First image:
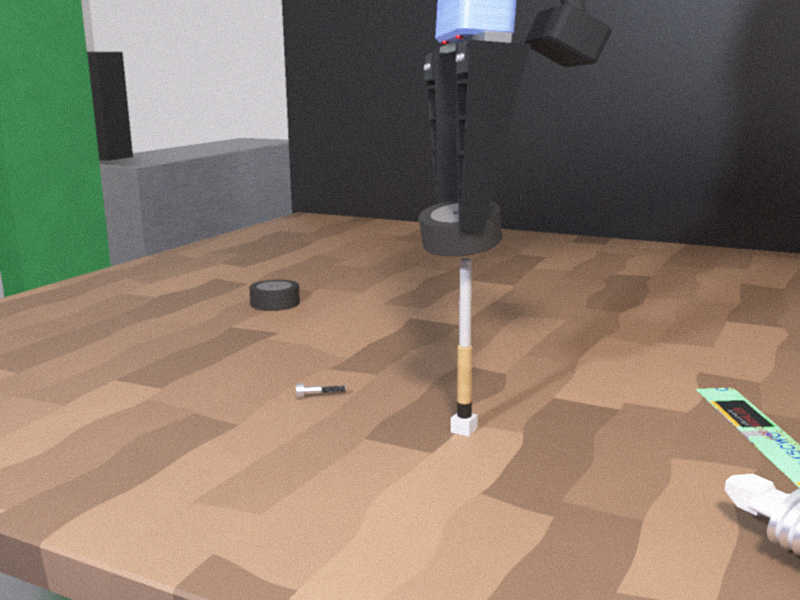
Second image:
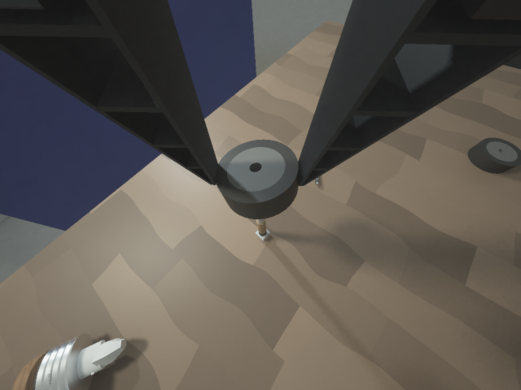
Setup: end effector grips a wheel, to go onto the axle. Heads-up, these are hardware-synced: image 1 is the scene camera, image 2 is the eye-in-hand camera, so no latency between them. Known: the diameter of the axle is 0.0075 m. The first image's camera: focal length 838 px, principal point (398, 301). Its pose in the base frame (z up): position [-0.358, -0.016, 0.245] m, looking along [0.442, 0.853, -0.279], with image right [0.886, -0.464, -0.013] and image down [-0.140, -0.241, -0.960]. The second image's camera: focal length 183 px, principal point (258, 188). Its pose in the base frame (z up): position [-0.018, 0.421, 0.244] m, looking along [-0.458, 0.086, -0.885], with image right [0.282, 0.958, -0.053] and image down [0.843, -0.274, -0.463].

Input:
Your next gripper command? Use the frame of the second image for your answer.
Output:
Tilt the wheel's back end 6° right and 9° towards the camera, pivoting on its bottom. Shift the wheel 3.0 mm left and 1.4 mm towards the camera. Then slide it straight on.
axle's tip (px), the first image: (465, 259)
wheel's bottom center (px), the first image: (462, 241)
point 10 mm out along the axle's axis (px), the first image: (466, 244)
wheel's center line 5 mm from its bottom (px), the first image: (461, 234)
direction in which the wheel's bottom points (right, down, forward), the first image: [0.13, 0.90, 0.41]
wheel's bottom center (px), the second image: (260, 186)
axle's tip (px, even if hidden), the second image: (257, 195)
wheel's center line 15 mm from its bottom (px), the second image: (256, 172)
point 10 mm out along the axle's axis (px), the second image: (256, 189)
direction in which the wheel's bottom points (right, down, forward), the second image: [0.17, 0.58, 0.80]
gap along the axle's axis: 11.0 mm
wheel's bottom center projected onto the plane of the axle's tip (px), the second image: (261, 193)
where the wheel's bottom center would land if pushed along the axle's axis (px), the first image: (462, 258)
